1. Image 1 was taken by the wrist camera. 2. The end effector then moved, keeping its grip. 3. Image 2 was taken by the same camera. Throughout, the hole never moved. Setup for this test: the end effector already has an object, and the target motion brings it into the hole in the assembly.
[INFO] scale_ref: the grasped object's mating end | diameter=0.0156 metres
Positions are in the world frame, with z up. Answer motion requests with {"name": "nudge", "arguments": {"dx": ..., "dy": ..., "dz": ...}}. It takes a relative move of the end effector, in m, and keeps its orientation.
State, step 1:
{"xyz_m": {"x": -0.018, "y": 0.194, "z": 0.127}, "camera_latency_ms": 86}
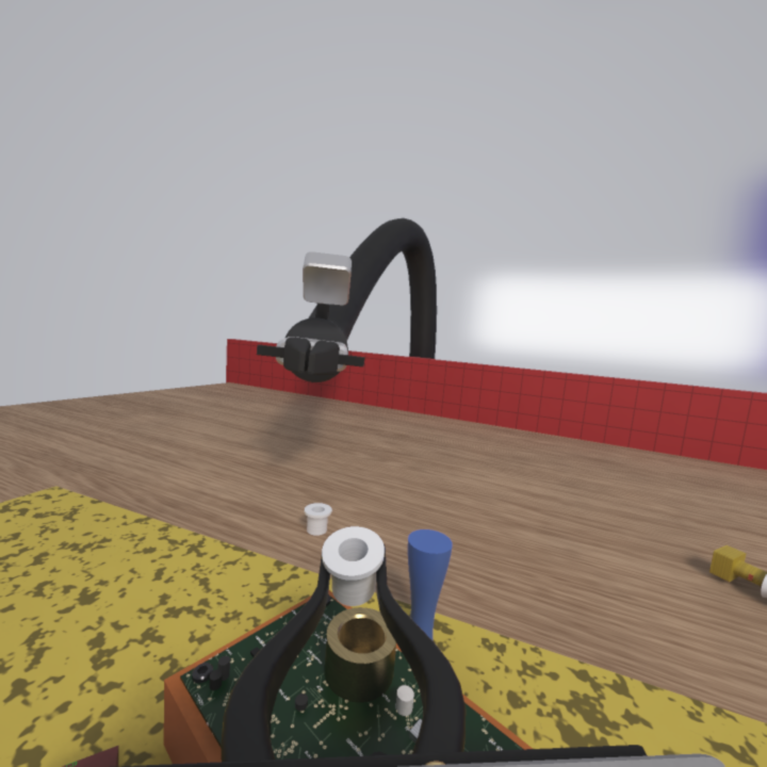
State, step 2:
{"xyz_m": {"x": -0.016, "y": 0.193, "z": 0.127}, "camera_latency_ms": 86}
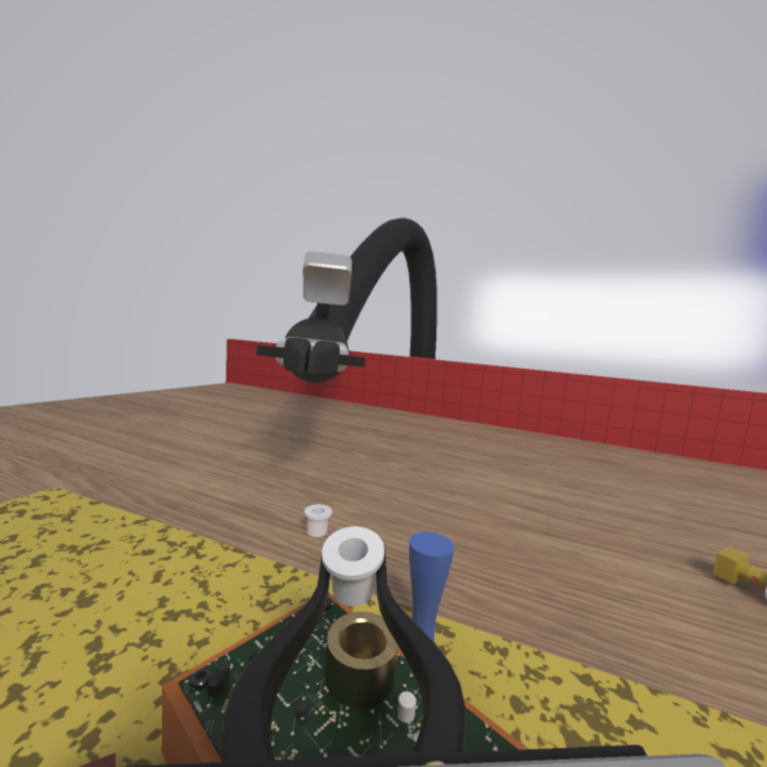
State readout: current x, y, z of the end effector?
{"x": -0.016, "y": 0.193, "z": 0.127}
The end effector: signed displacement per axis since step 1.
{"x": 0.002, "y": -0.001, "z": 0.000}
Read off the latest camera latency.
86 ms
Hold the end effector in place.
{"name": "nudge", "arguments": {"dx": 0.000, "dy": 0.000, "dz": 0.000}}
